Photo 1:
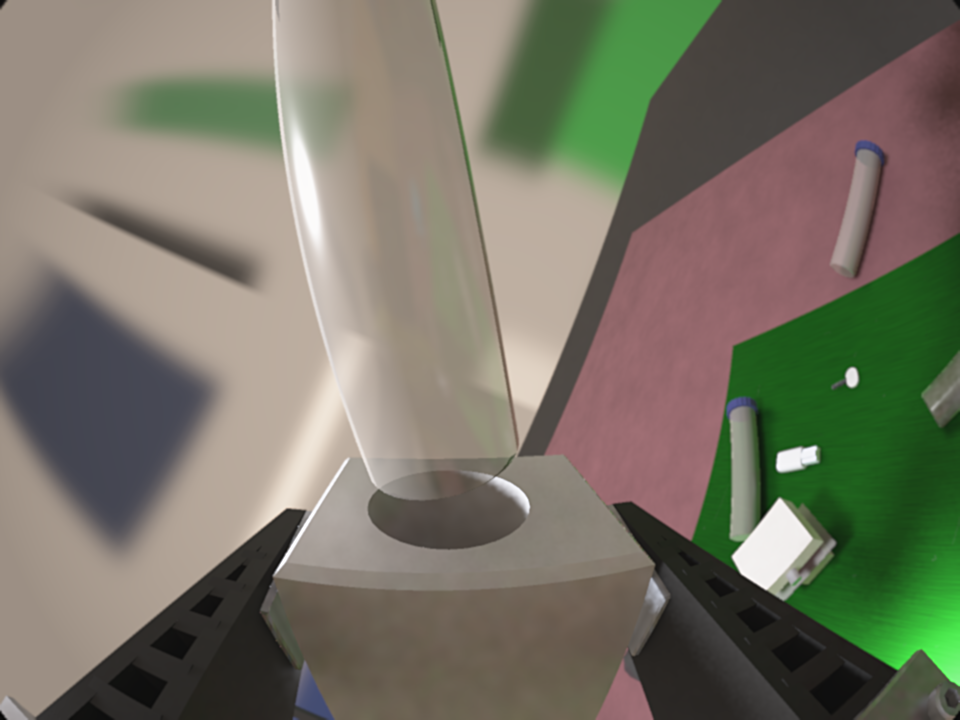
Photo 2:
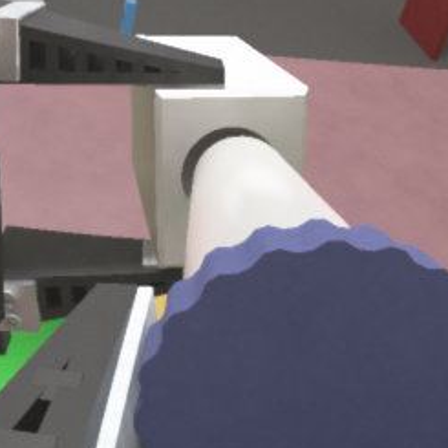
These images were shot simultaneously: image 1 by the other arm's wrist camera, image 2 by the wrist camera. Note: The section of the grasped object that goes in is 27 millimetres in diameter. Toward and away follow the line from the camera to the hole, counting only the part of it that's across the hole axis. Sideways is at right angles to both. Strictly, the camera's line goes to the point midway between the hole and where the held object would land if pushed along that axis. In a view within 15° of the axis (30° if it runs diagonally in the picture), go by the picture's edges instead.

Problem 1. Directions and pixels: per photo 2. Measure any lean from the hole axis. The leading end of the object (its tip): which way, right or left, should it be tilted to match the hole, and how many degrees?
Left, 2°
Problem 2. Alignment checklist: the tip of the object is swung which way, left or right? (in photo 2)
right
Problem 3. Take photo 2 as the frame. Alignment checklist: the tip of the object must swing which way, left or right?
left
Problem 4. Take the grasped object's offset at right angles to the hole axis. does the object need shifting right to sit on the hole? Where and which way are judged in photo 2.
no
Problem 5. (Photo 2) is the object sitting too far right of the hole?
yes
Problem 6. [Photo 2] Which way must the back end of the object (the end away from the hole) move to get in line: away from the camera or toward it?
Away from the camera
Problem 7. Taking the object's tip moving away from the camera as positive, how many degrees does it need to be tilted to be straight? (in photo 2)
-16°
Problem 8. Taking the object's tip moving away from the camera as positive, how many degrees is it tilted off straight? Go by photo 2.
16°
